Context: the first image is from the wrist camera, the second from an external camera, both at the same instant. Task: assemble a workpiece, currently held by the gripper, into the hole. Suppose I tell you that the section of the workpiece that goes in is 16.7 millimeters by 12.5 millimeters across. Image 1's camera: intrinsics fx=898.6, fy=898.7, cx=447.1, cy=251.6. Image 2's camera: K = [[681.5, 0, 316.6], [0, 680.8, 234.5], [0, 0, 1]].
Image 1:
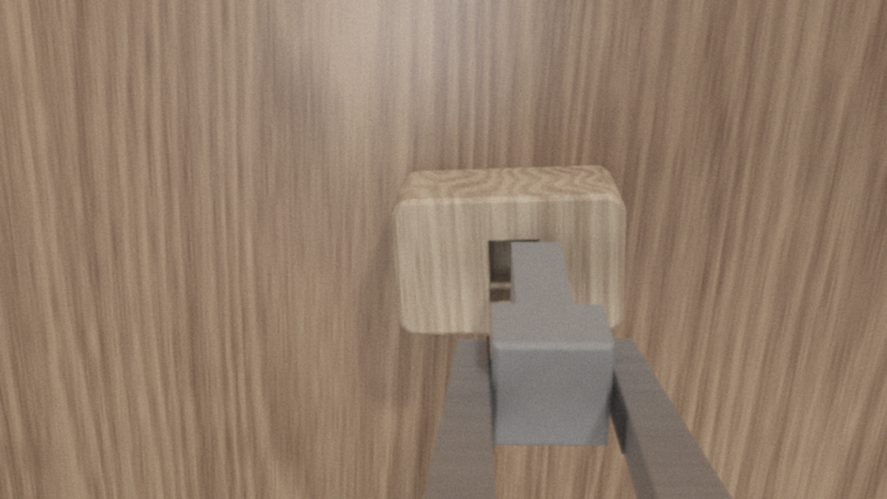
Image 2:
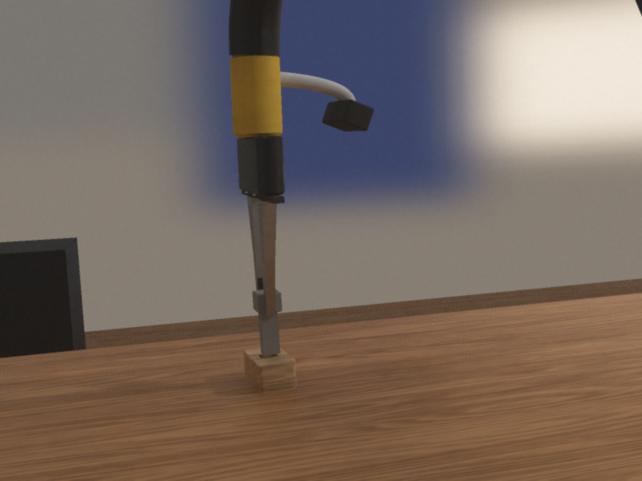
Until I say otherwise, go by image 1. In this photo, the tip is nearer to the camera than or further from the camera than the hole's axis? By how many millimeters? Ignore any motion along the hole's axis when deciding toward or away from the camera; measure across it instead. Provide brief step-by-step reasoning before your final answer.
Image 1: tip at [535, 272], hole at [513, 271]
Image 2: tip at [270, 352], hole at [268, 355]
Let g be the gap along the axis, d the offset away from image 1's camera, and s the offset to the right in image 1
s ≈ 5.5 mm
In image 1 it looks 0.4 mm out along the axis: 0.38 g + 0.93 d - 0.03 s = 0.4
In image 2 it looks 2.2 mm out along the axis: 0.96 g - 0.09 d - 0.26 s = 2.2
Solving: g = 3.7 mm, d = -0.9 mm
Answer: 0.9 mm nearer
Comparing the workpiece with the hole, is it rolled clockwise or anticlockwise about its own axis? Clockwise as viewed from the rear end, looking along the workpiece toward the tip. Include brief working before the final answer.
Across its tip, its midline runs from [510, 272] to [559, 272]
Matched to the hole, that would run from [511, 272] to [559, 271]
So it's rolled about 2° clockwise
Answer: clockwise
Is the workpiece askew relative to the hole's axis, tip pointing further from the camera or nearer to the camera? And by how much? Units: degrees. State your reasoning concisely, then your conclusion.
Tip at [535, 272]
50 mm back along its center line: [547, 367]
If it were straight, that would be at [545, 362]
The difference has a component of 4.6 px further from the camera
At about 4.26 px/mm, that's 4.6 / 4.26 = 1.1 mm
Its rear end leans asin(1.1 / 50) = 1° that way, so its tip points nearer to the camera
Answer: 1° nearer
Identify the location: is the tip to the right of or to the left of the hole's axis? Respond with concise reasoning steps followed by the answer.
Tip at [535, 272], hole at [513, 271]
Gap along the axis ≈ 3.7 mm
Pushed straight in, it lands at [534, 266]
Its miss has a component of 20.9 px to the right
Scale that way ≈ 3.79 px/mm
Offset = 20.9 / 3.79 = 5.5 mm
Answer: right
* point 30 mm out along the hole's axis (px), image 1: [516, 320]
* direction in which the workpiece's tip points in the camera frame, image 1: [0.04, -0.38, 0.93]
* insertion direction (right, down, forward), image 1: [0.05, -0.36, 0.93]
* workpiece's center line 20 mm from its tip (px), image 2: [269, 333]
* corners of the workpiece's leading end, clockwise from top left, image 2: [260, 352], [277, 350], [280, 353], [263, 355]
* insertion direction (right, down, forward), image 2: [0.04, 0.99, 0.11]
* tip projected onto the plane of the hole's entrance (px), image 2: [270, 356]
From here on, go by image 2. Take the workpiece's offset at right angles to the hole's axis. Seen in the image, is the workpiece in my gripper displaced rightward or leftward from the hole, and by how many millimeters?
Rightward, 2.6 mm
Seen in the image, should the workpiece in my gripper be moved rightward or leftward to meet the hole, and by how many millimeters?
Leftward, 2.6 mm
